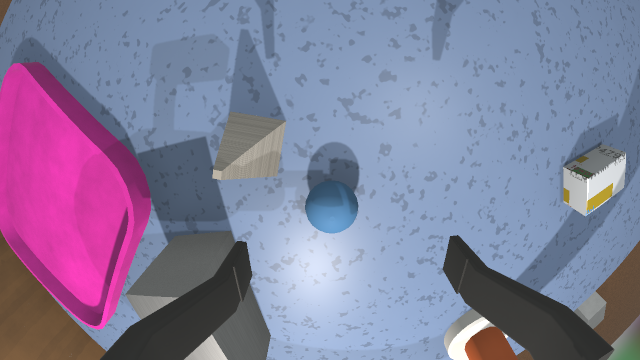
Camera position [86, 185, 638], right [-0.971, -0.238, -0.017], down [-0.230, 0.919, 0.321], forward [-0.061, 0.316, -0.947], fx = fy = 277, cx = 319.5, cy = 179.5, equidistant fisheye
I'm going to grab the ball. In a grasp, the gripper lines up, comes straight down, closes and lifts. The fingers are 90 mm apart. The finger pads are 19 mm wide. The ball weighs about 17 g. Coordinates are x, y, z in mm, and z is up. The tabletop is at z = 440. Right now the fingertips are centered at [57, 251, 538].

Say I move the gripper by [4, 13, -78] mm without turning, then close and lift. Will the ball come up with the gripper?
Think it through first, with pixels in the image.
Open fingertips: [268, 209] and [393, 207]
Their height above the table: 20 mm
Way in: clear.
The fingers overlap it by 18 mm from their tips.
Width at the pads: 37 mm
Once gripped, the pads press on it about 10° from head-on.
Weight: about 17 g
Center of mass: [331, 206], 2 mm horizontally from the middle of where it's gripped
The pads can hold that.
Answer: Yes

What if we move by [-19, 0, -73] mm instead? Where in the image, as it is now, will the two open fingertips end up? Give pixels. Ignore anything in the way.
[302, 204] and [429, 200]

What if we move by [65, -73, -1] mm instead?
[136, 69] and [355, 44]
